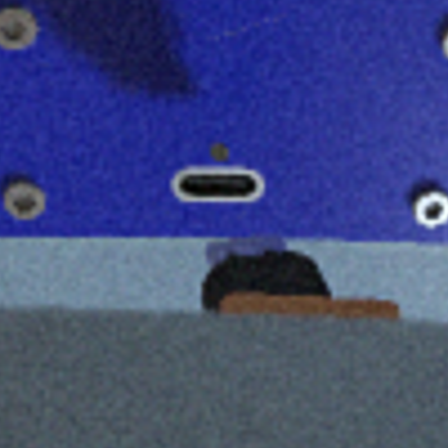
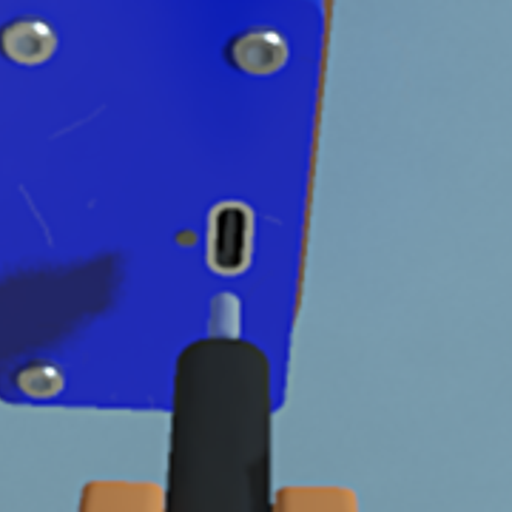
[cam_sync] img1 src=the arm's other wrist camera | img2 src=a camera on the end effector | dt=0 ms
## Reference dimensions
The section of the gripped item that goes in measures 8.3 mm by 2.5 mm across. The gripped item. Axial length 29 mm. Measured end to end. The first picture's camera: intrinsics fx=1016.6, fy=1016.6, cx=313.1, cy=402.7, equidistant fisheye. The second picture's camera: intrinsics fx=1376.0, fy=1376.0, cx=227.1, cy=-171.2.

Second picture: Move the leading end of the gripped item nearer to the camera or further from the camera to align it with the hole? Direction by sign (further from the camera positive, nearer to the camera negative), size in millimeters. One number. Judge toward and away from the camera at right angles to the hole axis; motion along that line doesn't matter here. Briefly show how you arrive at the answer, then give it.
The second picture: tip at x=224, y=328, hole at x=230, y=238
The first picture: tip at x=244, y=245, hole at x=218, y=185
Let g be the gap along the axis, d the offset away from the second picture's camera, and s the offset to the right in the second picture
s ≈ -0.4 mm
In the second picture it looks 7.7 mm out along the axis: 0.73 g + 0.68 d = 7.7
In the first picture it looks 2.3 mm across the axis (right is positive): -1.0 d - 0.06 s = 2.3
Solving: g = 12.7 mm, d = -2.3 mm
Final answer: 2.3
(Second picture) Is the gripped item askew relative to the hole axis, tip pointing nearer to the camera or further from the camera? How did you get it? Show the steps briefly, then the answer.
Tip at x=224, y=328
10 mm back along its center line: x=221, y=414
If it were straight, that would be at x=221, y=427
The difference has a component of 11.8 px nearer to the camera
At about 7.71 px/mm, that's 11.8 / 7.71 = 1.5 mm
Its rear end leans asin(1.5 / 10) = 9° that way, so its tip points further from the camera
Final answer: Further
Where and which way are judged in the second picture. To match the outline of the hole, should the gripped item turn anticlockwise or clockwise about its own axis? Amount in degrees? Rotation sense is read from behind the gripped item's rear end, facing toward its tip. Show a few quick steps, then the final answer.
Across its tip, its midline runs from x=210, y=328 to x=237, y=328
Matched to the hole, that would run from x=210, y=327 to x=237, y=329
So it's rolled about 2° anticlockwise
Final answer: Clockwise, 2°
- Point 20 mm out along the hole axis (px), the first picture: x=224, y=293
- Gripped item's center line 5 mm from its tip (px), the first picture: x=255, y=274
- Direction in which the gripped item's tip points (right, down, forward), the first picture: [-0.26, -0.66, 0.70]
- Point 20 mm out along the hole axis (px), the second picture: x=227, y=416
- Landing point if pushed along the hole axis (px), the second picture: x=226, y=221
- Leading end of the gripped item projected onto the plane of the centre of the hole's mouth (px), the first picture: x=239, y=181
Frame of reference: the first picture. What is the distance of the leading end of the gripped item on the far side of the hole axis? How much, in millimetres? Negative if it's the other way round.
-0.2
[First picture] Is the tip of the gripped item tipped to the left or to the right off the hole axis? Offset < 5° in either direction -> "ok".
Left
